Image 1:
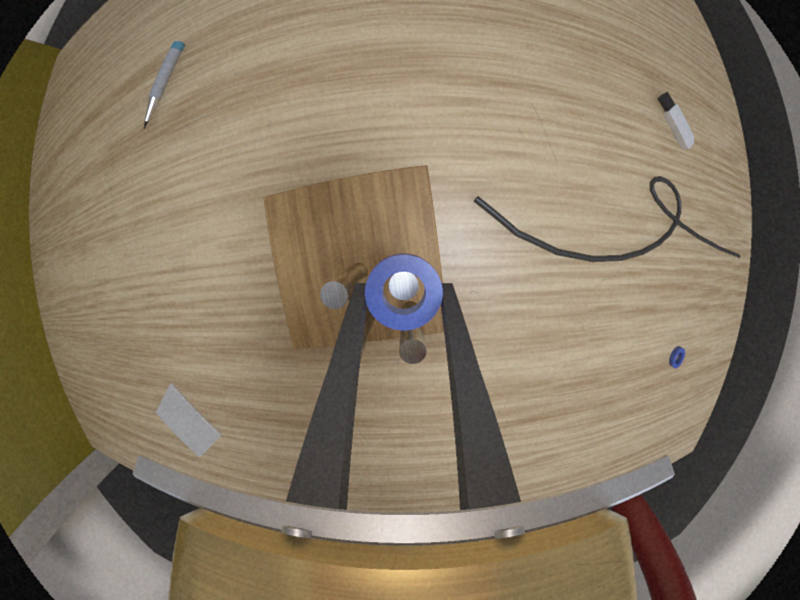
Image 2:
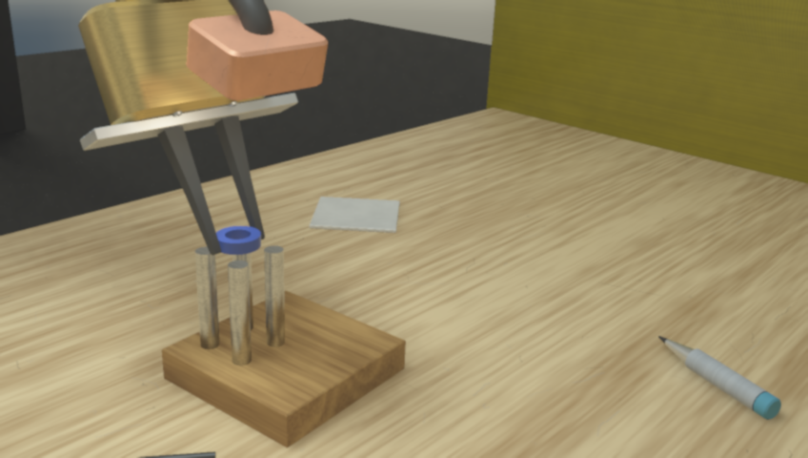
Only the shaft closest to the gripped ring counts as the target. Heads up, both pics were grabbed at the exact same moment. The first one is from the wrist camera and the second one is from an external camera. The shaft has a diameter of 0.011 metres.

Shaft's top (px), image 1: (403,285)
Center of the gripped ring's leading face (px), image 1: (403,289)
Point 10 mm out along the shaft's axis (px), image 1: (403,291)
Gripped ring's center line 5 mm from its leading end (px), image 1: (403,292)
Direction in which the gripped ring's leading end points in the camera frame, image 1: [0.01, -0.26, 0.97]
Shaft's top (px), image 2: (238,264)
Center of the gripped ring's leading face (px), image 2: (238,246)
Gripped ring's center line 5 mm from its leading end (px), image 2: (238,237)
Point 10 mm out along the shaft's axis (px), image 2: (237,247)
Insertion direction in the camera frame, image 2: [-0.04, 0.92, 0.38]
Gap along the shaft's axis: 11 mm
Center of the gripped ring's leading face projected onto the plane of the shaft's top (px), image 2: (239,265)
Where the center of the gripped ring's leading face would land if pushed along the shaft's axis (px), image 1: (403,282)
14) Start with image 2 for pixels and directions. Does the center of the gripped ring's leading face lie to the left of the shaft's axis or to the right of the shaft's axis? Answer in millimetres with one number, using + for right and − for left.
1
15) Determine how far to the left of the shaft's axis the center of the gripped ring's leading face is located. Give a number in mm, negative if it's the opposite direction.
-1
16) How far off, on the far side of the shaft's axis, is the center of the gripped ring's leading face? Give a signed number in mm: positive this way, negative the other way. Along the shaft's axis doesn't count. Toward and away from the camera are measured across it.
-1
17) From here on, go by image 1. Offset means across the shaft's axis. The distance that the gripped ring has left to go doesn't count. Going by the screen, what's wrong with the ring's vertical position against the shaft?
It's high
